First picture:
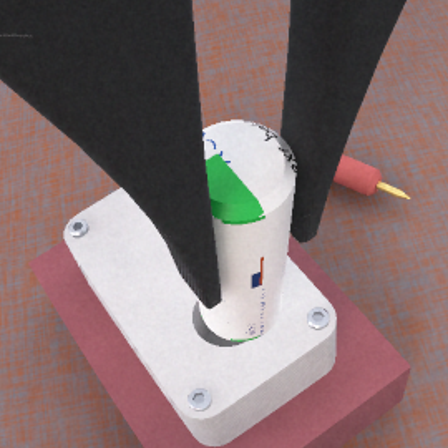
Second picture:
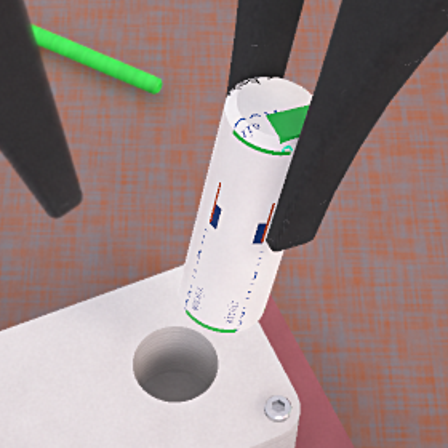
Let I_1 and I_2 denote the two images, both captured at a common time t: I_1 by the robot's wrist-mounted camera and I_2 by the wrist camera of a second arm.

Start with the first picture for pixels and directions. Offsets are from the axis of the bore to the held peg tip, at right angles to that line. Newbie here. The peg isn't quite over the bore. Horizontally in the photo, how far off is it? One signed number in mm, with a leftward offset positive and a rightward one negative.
-3.5 mm
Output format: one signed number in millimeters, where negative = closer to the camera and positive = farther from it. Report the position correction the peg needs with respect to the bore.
9.6
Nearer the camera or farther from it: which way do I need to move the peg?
Farther from it.
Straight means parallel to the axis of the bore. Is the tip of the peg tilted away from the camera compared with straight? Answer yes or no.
yes
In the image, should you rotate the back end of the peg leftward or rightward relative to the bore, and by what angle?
Leftward, 4°
